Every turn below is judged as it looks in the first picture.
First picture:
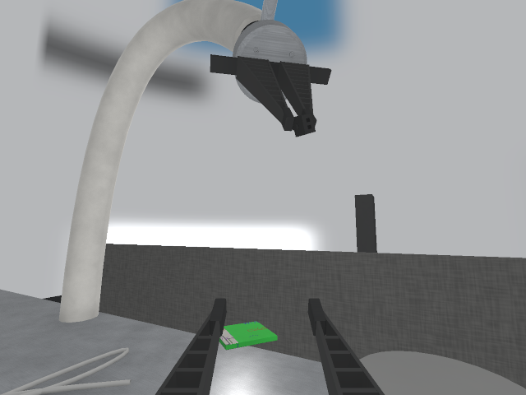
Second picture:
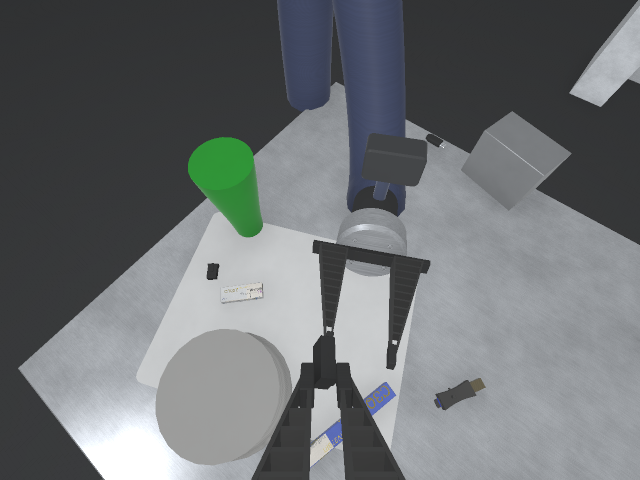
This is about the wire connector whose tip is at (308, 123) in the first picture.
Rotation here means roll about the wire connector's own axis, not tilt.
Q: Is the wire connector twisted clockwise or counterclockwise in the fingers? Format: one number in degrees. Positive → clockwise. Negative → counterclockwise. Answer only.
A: -18
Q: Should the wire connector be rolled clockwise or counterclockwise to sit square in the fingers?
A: Clockwise
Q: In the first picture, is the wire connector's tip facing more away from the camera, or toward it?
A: Toward
